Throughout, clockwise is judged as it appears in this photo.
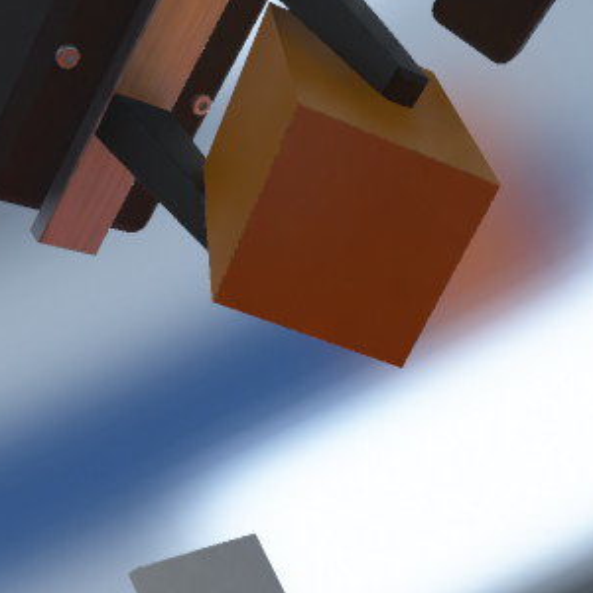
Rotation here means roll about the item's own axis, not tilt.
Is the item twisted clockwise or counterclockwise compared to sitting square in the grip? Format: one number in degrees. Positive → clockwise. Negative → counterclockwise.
-7
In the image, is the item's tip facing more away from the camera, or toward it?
Toward
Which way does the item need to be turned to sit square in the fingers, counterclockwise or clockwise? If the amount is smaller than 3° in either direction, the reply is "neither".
Clockwise
